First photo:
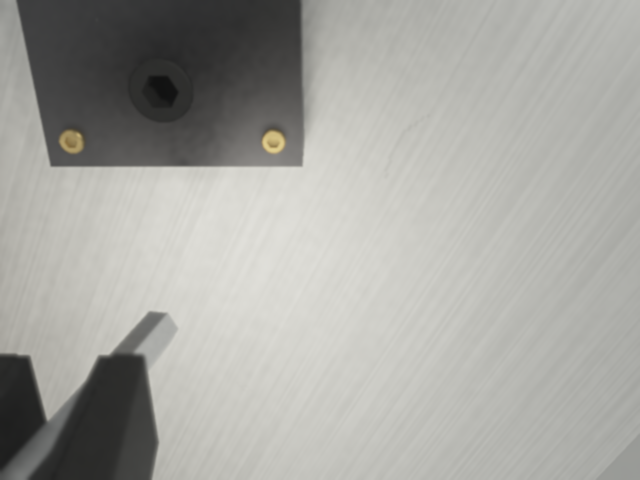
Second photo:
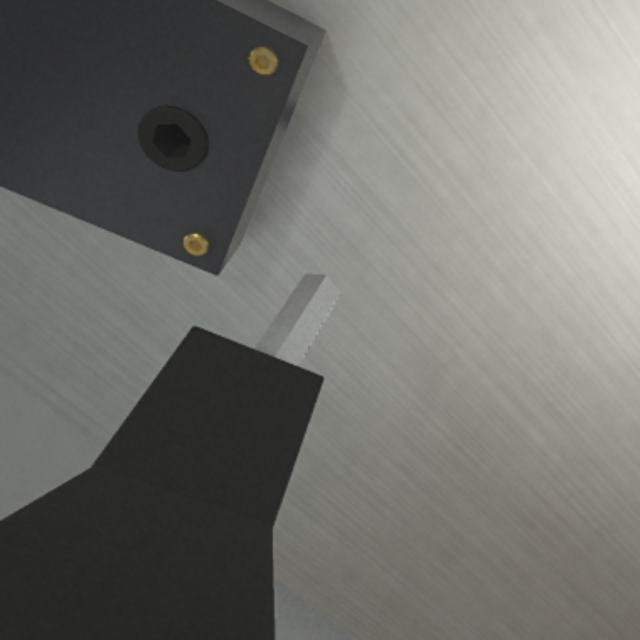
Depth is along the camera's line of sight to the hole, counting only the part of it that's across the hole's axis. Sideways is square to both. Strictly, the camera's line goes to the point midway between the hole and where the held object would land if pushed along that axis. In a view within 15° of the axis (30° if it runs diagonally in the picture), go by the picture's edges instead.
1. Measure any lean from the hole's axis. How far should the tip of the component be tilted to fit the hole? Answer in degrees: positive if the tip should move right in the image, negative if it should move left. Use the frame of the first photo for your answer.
-12°

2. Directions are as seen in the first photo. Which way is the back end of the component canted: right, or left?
It's canted left.

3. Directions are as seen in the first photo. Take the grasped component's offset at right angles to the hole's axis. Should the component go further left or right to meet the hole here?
left

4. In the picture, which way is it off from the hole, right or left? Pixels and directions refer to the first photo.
right

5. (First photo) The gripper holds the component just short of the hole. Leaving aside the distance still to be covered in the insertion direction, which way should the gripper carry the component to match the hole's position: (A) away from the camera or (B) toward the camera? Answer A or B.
B
